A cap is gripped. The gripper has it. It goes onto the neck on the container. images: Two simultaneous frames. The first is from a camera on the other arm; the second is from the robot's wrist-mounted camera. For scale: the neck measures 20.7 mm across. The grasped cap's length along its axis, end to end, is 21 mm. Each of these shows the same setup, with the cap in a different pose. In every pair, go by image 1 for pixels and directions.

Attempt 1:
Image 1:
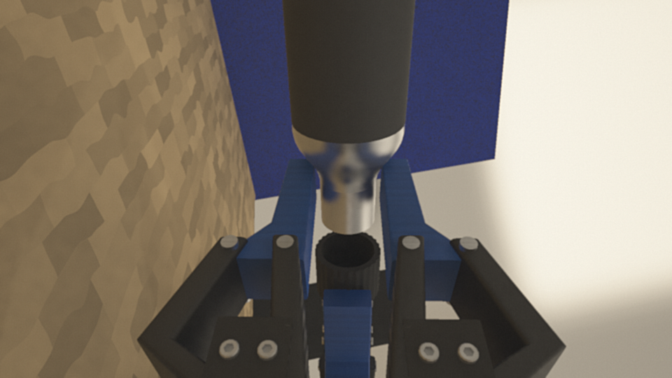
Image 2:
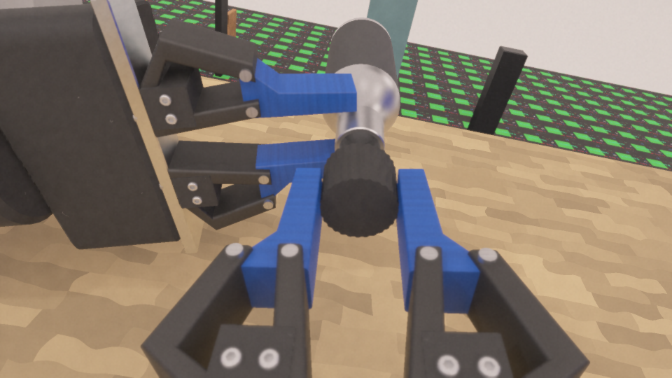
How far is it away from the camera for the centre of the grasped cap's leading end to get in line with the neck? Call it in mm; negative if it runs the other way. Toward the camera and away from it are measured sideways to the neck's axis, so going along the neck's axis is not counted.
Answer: 0.0
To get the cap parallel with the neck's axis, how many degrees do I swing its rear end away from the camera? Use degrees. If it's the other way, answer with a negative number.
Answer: 0
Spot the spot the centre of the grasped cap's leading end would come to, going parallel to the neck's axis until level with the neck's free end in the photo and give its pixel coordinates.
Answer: (347, 218)
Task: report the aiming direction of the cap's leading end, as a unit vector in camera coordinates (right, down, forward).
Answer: [-0.02, -0.84, -0.54]

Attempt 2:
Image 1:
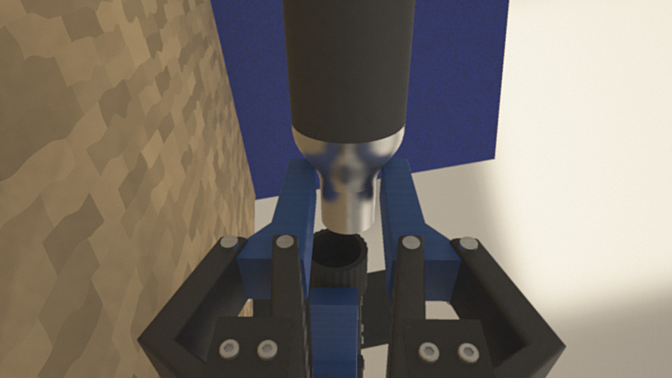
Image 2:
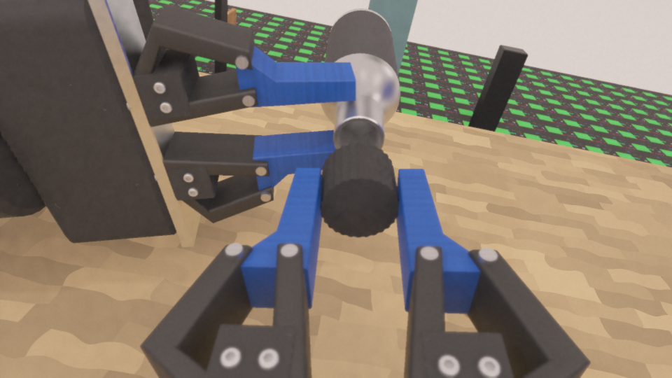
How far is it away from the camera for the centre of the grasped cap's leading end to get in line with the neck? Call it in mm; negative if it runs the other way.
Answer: +0.2
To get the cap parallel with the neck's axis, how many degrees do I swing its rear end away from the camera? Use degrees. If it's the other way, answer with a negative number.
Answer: -3
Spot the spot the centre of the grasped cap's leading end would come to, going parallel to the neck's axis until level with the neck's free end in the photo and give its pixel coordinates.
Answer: (334, 218)
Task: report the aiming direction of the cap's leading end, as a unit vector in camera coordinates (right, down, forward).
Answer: [-0.02, -0.82, -0.57]
